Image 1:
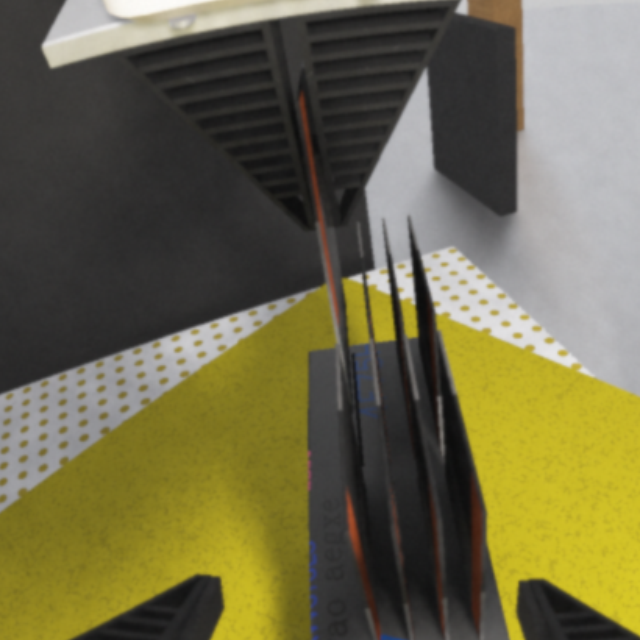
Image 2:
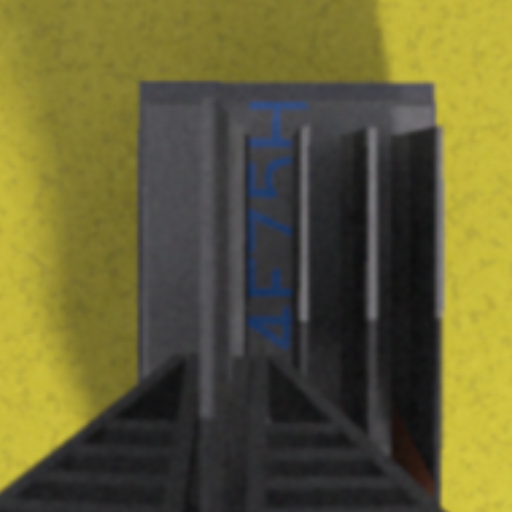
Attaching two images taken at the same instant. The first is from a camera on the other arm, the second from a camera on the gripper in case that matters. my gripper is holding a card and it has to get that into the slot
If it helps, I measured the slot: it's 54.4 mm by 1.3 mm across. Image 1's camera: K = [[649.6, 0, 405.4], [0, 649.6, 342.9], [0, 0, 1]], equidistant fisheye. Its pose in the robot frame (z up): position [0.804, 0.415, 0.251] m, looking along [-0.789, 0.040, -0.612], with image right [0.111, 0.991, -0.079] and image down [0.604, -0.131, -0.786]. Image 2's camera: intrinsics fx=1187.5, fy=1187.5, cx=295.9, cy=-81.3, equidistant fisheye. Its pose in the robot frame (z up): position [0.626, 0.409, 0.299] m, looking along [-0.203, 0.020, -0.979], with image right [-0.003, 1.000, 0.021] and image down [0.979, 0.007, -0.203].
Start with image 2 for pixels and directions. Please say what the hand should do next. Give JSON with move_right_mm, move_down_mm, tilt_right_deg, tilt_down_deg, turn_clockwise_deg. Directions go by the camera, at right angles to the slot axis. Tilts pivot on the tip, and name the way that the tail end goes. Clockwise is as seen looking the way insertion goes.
{"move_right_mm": 0.0, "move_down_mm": 0.1, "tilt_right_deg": 0, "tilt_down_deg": 0, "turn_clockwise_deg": 0}
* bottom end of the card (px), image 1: (348, 353)
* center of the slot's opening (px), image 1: (357, 404)
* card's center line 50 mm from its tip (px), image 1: (322, 204)
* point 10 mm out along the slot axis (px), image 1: (353, 381)
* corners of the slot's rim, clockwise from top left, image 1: (351, 355), (354, 354), (364, 464), (359, 464)
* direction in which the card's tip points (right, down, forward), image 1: [0.08, 0.79, 0.61]
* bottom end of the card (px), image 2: (241, 319)
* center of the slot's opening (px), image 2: (244, 302)
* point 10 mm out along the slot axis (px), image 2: (243, 310)
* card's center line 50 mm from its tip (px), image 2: (227, 382)
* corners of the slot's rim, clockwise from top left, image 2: (241, 140), (249, 140), (248, 459), (240, 459)
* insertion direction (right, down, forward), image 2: [-0.02, 0.20, 0.98]
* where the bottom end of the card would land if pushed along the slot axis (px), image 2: (244, 302)
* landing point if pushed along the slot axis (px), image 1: (357, 404)
